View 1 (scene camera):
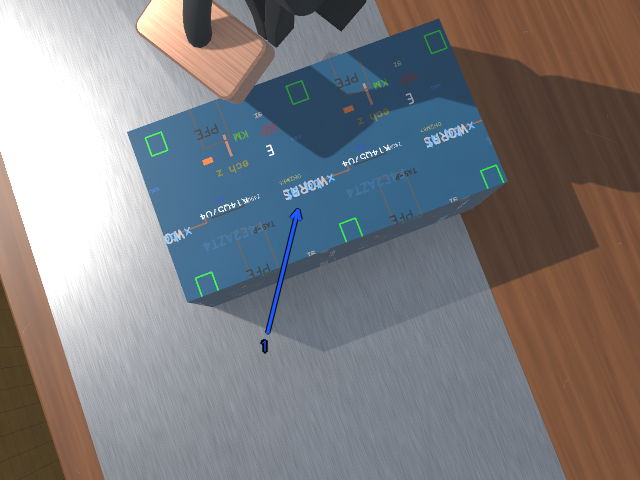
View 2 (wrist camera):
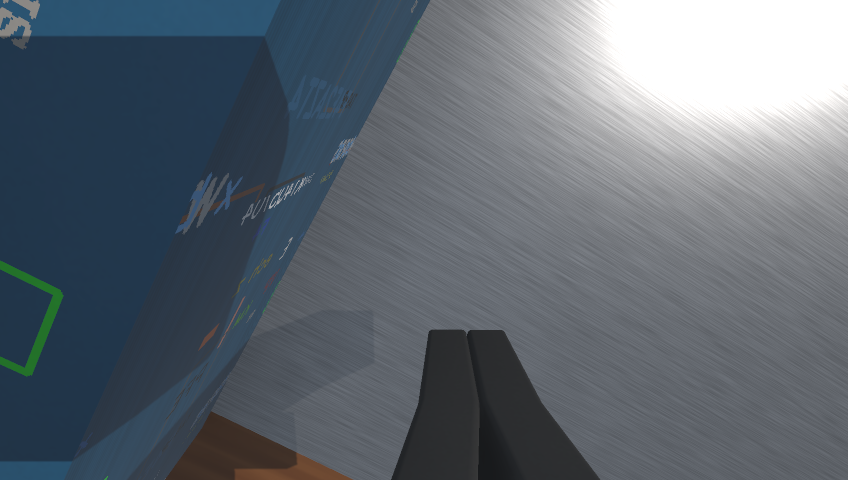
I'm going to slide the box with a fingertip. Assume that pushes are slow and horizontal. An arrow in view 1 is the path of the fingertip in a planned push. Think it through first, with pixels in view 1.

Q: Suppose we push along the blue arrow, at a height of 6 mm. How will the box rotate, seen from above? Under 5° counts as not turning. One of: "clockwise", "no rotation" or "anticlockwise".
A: Center of mass: [316, 174]
Path: [267, 332] to [297, 210]
Looking along the push, its line passes 10 mm left of the center of mass.
Pushing on the left turns it clockwise.
Answer: clockwise
